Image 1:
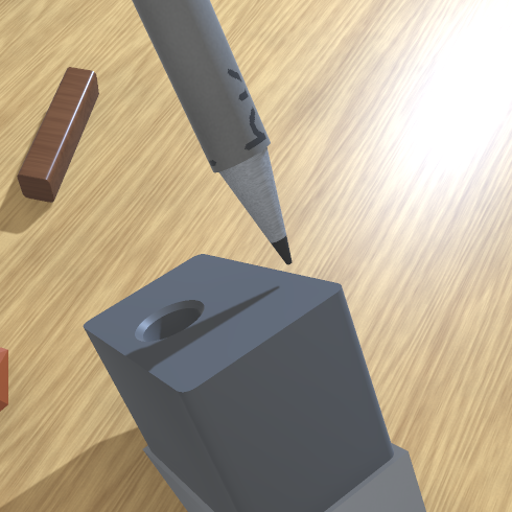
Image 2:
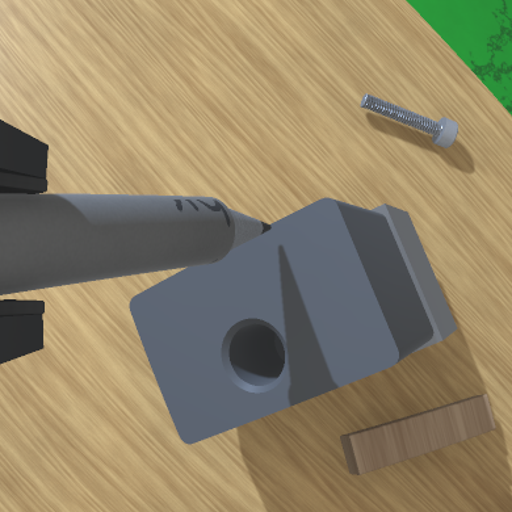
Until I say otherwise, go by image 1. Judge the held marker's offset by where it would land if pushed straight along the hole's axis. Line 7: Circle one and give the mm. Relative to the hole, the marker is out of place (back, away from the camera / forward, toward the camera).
Forward, toward the camera, 7.3 mm
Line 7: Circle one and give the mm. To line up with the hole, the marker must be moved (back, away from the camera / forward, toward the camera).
Back, away from the camera, 7.3 mm
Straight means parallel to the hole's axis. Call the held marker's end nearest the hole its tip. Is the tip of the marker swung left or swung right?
It's swung right.
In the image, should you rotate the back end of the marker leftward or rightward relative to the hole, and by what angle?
Rightward, 4°
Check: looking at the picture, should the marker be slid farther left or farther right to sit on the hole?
Farther left
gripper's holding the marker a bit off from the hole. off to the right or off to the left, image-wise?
to the right
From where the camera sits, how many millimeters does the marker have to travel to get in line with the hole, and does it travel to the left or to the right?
39.5 mm, to the left
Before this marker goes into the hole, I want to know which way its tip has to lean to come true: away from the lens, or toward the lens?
Away from the lens
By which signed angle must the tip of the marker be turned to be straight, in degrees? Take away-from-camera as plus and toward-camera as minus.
+4°
